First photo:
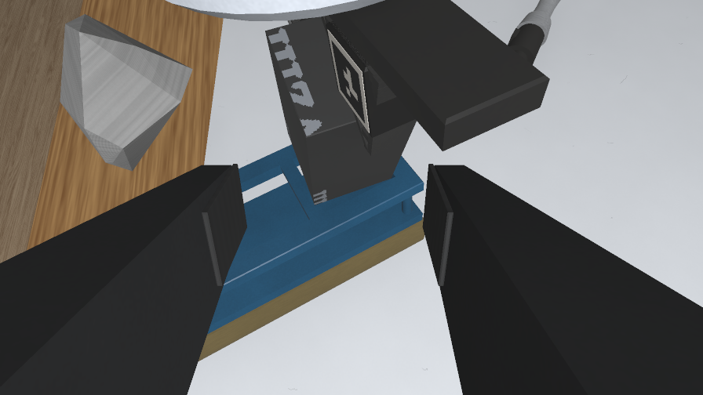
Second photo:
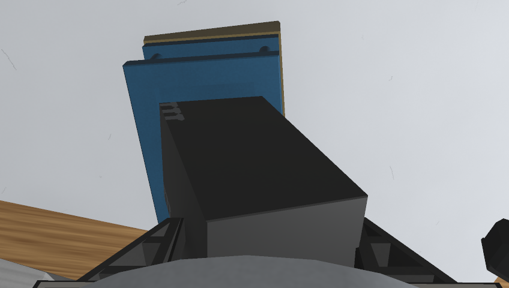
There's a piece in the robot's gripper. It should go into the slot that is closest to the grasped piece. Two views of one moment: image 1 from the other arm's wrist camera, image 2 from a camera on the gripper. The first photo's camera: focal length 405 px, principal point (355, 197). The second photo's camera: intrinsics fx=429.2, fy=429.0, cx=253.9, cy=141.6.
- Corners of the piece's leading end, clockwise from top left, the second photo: (159, 102), (261, 95), (257, 183), (164, 196)
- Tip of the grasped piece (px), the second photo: (212, 146)

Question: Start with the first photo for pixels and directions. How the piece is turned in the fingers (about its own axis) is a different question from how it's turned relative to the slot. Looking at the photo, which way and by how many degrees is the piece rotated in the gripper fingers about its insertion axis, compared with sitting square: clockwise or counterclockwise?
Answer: clockwise, 4.5°
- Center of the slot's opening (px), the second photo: (209, 130)
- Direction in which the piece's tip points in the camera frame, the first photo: [-0.06, 0.28, 0.96]
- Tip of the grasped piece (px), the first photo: (339, 156)
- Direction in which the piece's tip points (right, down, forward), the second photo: [-0.32, -0.41, 0.86]

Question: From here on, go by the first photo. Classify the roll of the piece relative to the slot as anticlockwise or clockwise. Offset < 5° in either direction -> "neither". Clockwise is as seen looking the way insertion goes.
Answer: Clockwise

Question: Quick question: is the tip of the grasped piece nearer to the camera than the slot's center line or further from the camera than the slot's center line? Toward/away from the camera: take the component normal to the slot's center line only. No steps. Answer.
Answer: Nearer
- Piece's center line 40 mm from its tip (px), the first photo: (341, 111)
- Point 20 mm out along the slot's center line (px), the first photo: (335, 137)
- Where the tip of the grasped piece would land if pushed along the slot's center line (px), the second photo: (216, 132)
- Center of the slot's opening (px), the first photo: (342, 167)
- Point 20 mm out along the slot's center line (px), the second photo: (201, 157)

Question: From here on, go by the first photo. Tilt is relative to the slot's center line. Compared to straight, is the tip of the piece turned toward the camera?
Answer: No

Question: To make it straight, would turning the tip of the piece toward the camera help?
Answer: Yes

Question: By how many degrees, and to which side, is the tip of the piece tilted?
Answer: 6.1° to the left

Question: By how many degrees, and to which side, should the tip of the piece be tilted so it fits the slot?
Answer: 6.1° to the right
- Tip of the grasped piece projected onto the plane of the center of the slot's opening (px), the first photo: (342, 171)
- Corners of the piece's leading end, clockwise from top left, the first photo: (288, 133), (361, 110), (390, 178), (314, 205)
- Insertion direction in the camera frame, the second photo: [0.04, -0.46, 0.89]
